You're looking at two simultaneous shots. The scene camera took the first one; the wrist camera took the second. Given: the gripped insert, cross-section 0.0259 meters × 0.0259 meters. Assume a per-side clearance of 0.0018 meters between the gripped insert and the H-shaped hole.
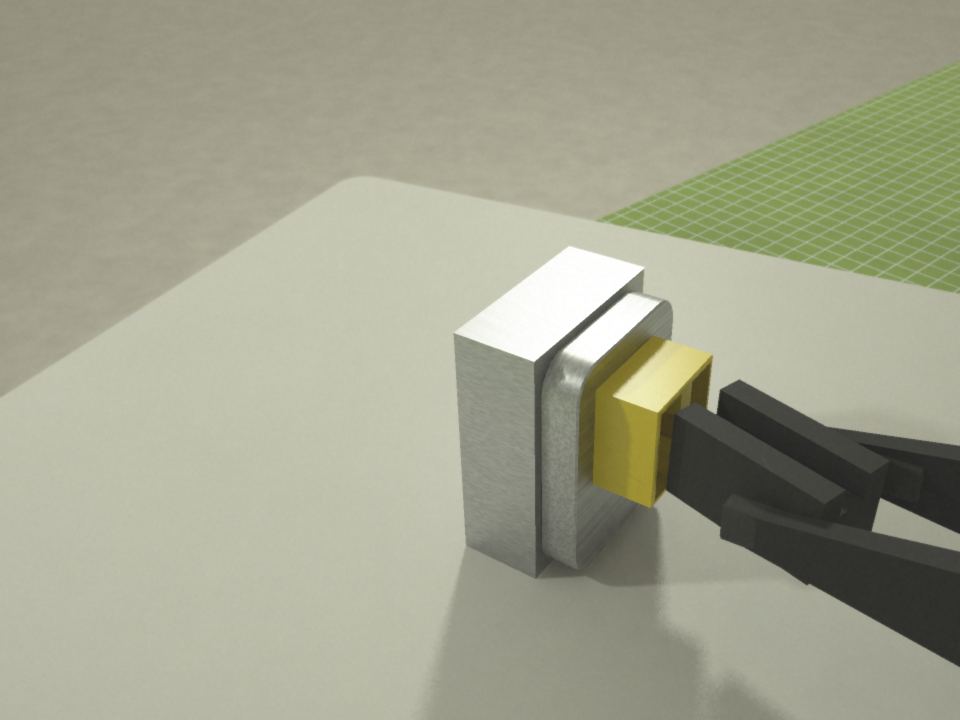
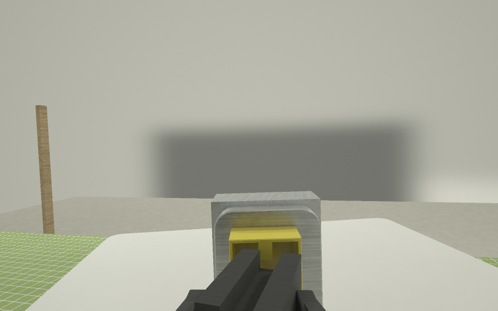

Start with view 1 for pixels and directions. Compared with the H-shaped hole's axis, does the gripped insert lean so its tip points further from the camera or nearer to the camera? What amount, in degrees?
13° further
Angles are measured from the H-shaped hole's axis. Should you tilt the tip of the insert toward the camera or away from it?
toward
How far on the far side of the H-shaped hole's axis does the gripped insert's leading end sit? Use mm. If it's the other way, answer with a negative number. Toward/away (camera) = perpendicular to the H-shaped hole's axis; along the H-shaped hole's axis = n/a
1.7
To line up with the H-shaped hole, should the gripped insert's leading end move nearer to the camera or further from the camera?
nearer
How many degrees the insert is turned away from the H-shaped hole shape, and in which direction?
2° clockwise
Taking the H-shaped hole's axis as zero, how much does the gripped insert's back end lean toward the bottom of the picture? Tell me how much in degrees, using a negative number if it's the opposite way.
10
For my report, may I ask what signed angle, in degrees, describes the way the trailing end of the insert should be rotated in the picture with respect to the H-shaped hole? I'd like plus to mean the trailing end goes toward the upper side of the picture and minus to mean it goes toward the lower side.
+10°
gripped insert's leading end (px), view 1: [702, 434]
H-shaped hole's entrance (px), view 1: [682, 431]
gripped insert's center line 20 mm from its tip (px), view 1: [760, 470]
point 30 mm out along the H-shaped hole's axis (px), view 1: [787, 469]
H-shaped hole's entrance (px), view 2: [266, 274]
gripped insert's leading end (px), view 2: [271, 280]
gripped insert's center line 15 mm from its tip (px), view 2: [262, 297]
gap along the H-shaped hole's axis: 5.0 mm
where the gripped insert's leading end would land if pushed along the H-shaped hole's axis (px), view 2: [270, 275]
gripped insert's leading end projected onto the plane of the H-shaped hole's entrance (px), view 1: [685, 428]
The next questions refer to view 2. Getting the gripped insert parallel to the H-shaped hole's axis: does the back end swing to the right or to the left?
right
